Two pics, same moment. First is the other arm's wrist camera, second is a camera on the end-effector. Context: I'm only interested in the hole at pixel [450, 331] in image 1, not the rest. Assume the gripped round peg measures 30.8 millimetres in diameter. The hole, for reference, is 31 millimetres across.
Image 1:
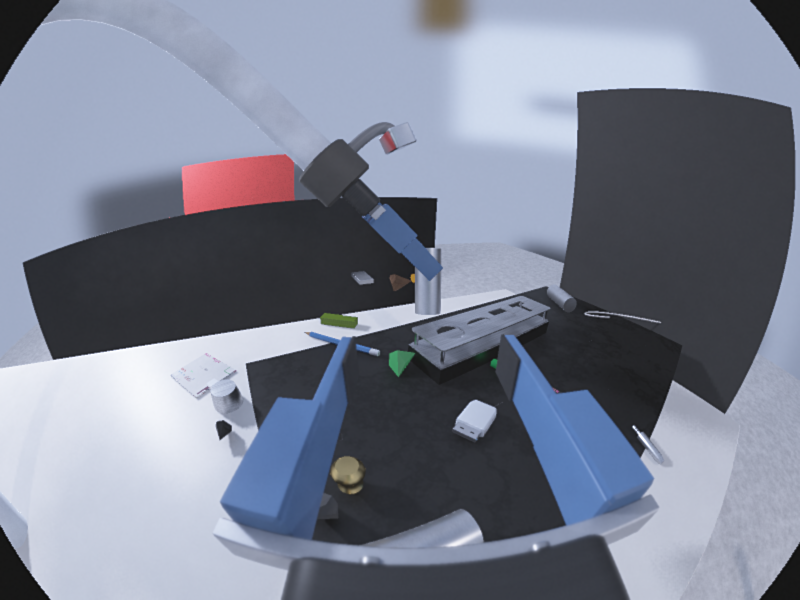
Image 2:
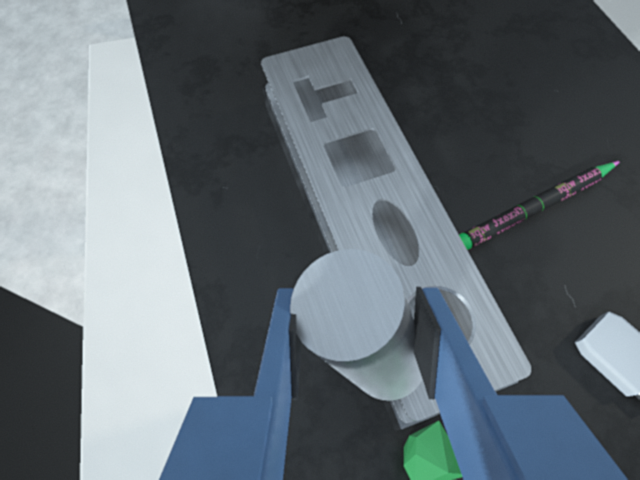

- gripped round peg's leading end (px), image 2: (387, 360)
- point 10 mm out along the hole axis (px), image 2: (444, 314)
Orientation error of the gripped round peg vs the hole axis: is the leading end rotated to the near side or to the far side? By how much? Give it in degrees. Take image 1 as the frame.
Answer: 15 degrees to the near side
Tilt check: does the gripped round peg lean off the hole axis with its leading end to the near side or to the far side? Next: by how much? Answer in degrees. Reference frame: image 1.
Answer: 15 degrees to the near side
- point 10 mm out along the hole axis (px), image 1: (451, 323)
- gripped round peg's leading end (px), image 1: (427, 312)
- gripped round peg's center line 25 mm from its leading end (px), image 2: (377, 346)
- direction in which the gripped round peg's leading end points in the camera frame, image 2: [0.28, 0.44, 0.85]
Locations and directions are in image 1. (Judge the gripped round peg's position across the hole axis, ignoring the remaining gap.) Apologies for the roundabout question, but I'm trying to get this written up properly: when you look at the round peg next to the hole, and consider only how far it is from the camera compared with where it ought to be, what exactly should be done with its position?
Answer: Move it closer to the camera
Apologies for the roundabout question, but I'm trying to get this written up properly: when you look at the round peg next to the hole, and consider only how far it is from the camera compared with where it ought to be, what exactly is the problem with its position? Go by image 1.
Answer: It's too far from the camera
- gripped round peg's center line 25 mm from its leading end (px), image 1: (428, 291)
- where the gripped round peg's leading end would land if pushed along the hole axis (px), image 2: (383, 366)
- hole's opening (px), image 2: (438, 320)
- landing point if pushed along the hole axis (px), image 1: (427, 322)
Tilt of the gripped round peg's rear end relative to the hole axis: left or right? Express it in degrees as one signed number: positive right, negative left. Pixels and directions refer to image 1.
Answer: -4
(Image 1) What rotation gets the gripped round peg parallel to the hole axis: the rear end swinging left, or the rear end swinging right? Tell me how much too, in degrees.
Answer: 4 degrees right
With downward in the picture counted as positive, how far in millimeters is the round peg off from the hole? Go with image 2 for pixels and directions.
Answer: +20.2 mm
